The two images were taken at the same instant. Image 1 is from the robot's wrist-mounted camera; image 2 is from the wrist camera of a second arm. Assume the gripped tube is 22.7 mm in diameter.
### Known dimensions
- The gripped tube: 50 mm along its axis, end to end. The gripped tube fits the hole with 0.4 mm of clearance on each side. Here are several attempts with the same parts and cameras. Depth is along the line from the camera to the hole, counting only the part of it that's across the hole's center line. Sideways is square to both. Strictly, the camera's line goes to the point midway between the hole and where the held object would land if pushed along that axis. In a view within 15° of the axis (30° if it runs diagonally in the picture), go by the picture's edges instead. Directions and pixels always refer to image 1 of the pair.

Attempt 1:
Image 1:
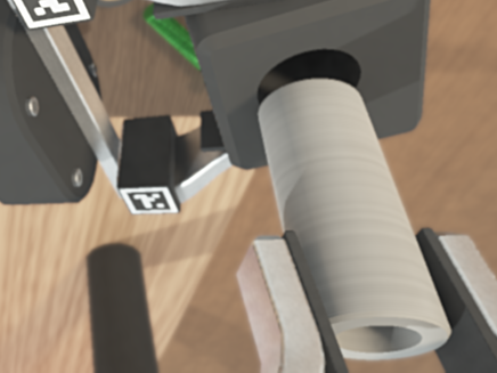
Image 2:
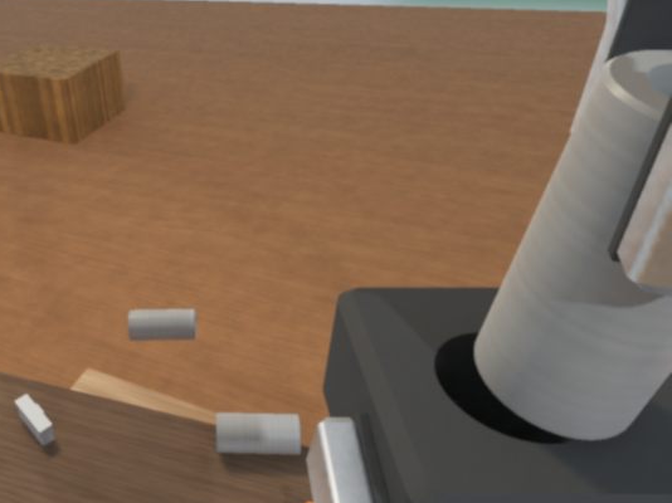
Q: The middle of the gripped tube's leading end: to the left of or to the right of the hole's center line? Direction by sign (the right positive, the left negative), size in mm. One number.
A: -2.3
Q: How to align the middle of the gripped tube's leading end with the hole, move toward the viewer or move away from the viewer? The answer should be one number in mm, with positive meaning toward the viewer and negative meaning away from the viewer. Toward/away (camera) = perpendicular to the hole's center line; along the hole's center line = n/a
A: +4.3

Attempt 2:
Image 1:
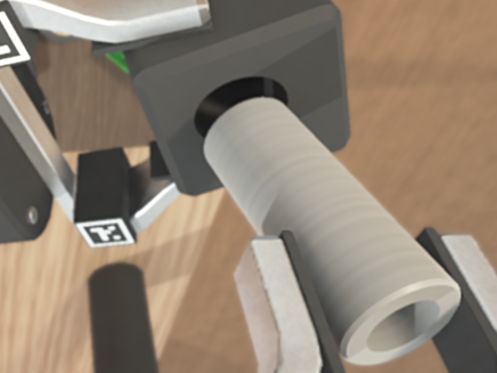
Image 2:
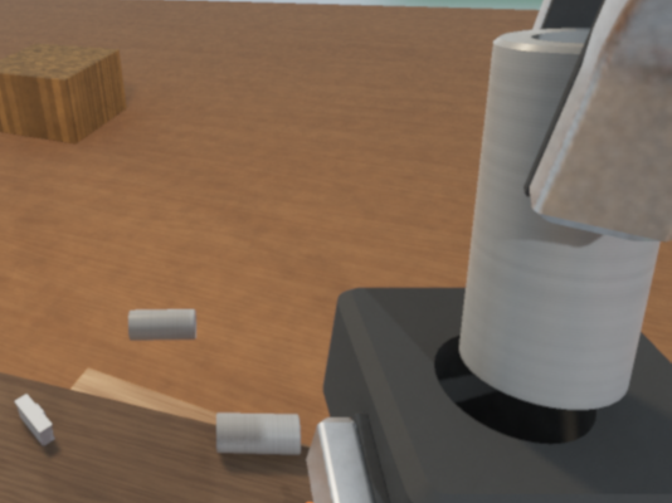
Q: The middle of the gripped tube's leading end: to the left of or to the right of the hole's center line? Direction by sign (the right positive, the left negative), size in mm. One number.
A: -1.2
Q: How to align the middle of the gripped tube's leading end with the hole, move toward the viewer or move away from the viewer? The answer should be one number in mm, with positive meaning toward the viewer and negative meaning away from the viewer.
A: +2.2

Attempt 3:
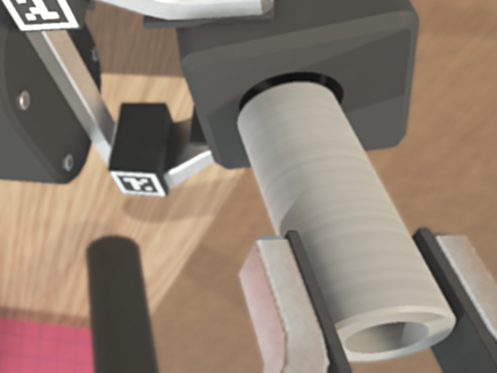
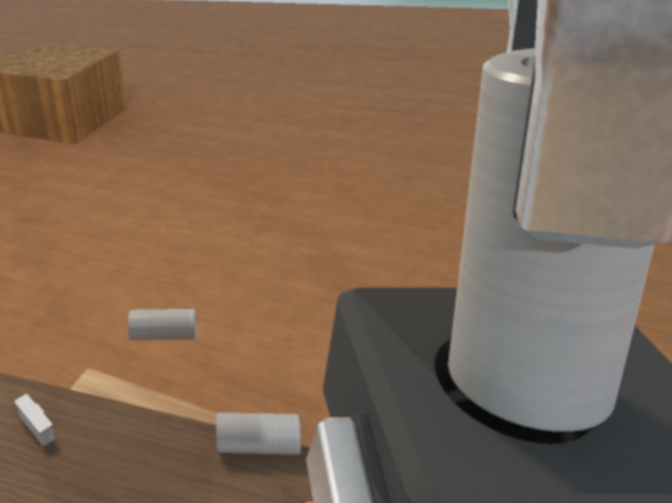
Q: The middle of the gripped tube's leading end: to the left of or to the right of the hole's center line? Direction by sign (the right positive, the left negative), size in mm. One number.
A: -1.6
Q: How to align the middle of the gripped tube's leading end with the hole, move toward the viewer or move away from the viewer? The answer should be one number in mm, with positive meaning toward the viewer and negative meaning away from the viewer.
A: +0.8

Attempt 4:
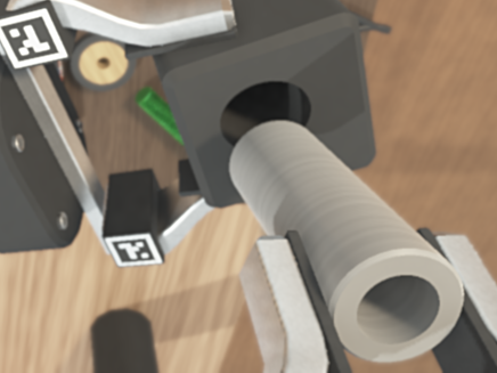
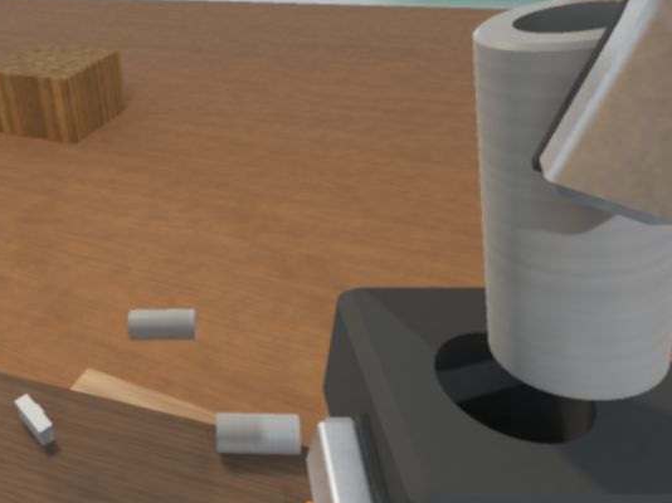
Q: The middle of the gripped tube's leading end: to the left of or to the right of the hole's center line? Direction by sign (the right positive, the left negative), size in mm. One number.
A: -3.2
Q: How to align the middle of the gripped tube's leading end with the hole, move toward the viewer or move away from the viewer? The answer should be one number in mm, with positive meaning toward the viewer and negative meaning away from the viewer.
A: +4.8

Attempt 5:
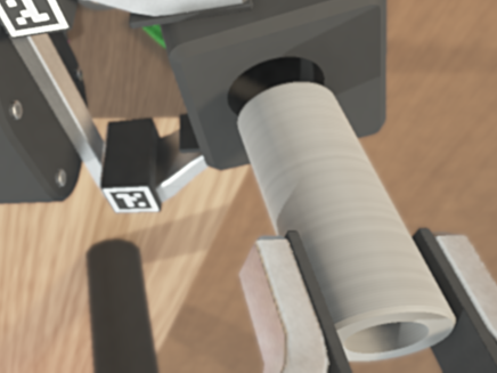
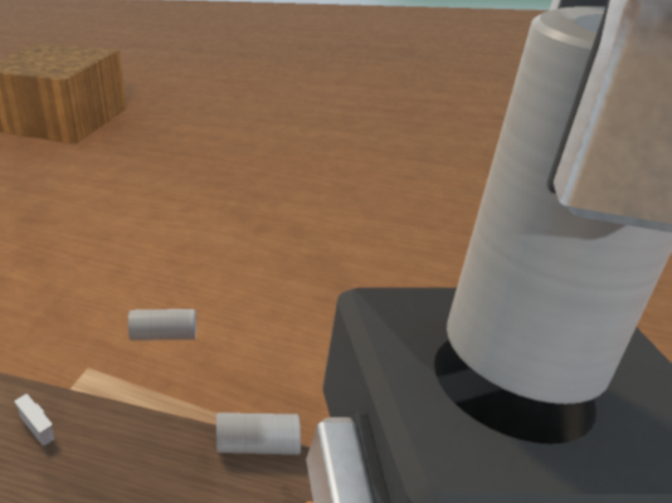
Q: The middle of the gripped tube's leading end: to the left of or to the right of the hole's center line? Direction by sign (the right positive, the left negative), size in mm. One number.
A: 0.0
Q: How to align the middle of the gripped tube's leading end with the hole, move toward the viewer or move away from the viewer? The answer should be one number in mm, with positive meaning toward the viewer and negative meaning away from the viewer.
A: 0.0
